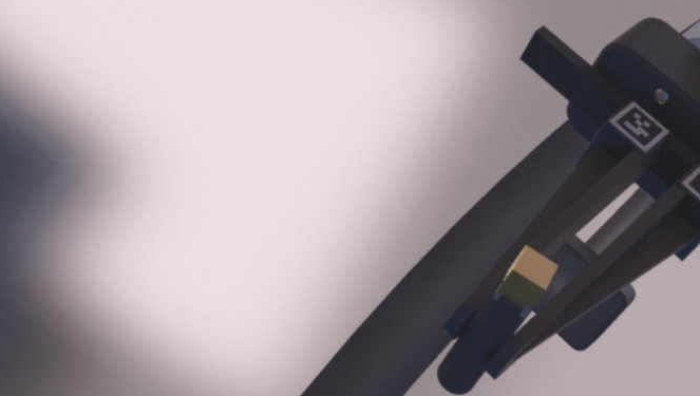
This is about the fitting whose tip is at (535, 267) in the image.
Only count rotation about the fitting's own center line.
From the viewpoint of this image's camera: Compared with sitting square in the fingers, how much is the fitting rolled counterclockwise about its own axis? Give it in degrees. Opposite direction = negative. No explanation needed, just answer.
14
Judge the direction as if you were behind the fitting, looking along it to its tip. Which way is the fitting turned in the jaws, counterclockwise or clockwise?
Clockwise
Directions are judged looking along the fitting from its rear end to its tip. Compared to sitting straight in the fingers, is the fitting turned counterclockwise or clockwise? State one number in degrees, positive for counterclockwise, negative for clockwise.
-14
